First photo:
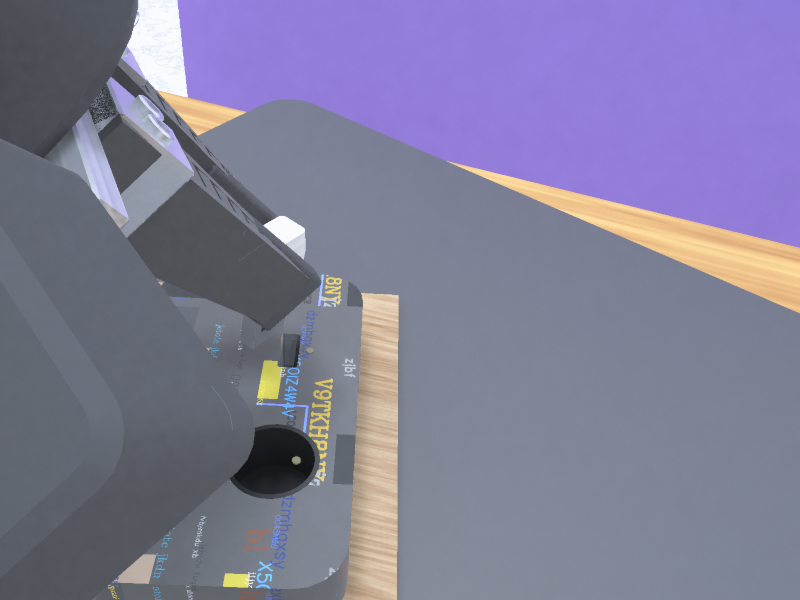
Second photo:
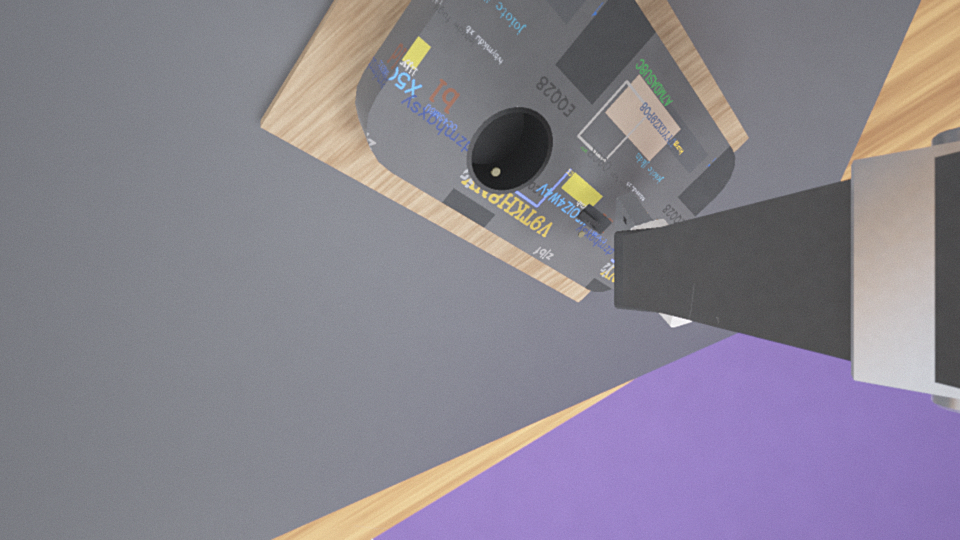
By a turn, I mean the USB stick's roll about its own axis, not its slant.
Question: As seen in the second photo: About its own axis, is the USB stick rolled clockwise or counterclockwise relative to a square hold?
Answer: counterclockwise
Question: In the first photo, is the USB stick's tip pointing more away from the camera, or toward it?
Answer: away
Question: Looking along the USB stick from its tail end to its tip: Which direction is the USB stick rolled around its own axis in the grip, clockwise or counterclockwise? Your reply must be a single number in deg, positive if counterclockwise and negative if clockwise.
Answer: 31.5
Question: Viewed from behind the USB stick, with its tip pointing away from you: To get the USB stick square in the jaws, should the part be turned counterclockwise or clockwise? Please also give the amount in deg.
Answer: clockwise, 31.5°
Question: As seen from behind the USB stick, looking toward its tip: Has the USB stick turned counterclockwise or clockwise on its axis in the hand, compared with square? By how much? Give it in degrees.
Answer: counterclockwise, 31.5°
